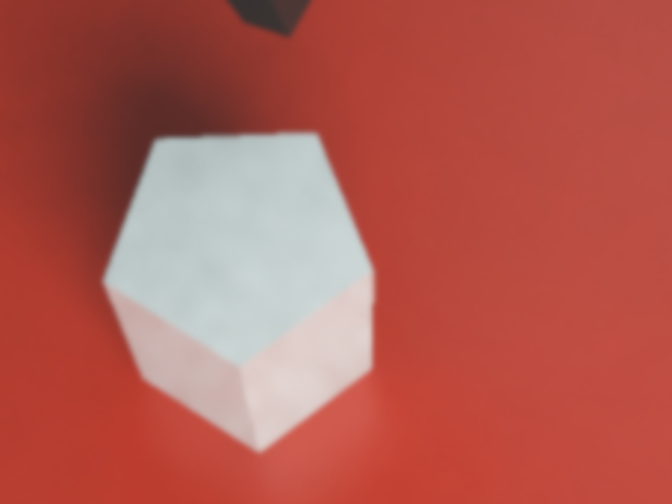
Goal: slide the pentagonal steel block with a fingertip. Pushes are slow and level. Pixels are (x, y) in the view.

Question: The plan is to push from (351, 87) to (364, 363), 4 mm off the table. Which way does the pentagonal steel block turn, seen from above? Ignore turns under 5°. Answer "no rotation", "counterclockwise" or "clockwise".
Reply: clockwise
